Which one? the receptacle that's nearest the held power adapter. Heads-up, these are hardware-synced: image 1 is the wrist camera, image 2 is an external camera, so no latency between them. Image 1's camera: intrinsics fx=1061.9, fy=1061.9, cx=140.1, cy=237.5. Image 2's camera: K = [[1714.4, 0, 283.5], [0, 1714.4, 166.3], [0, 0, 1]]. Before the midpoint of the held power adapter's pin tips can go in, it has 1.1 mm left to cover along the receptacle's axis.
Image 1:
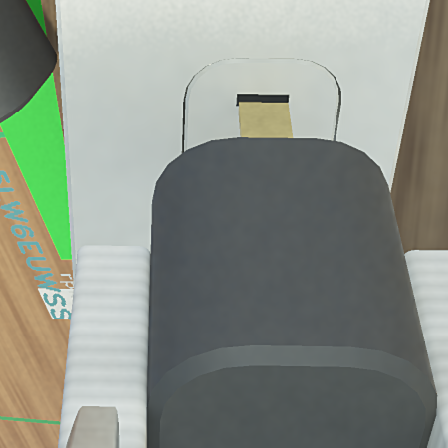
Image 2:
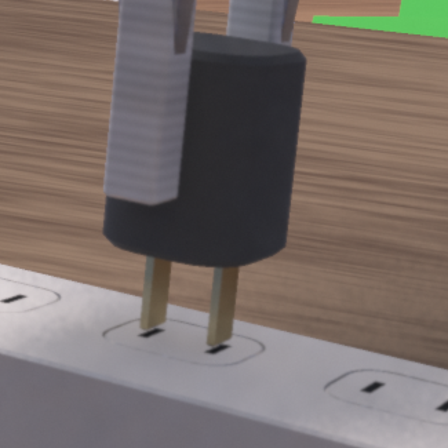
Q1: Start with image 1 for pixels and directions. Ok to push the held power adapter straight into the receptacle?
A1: Yes. It's lined up and straight, so push it straight in.
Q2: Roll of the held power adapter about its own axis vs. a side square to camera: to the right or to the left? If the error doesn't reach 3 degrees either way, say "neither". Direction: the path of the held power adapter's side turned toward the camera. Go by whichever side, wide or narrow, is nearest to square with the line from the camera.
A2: Right
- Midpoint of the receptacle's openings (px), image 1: (258, 139)
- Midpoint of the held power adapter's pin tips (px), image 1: (259, 144)
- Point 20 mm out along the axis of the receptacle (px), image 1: (268, 240)
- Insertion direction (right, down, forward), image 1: [0.02, -0.67, 0.74]
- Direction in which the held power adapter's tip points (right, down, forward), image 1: [0.02, -0.67, 0.74]
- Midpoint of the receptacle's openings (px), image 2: (184, 340)
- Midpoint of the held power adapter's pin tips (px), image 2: (185, 334)
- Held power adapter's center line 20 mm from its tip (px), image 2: (197, 218)
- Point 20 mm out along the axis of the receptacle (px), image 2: (196, 224)
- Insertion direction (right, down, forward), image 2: [-0.11, 0.98, 0.18]
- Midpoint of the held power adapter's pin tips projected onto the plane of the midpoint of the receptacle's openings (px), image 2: (184, 341)
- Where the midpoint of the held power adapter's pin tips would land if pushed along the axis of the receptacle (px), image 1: (258, 139)
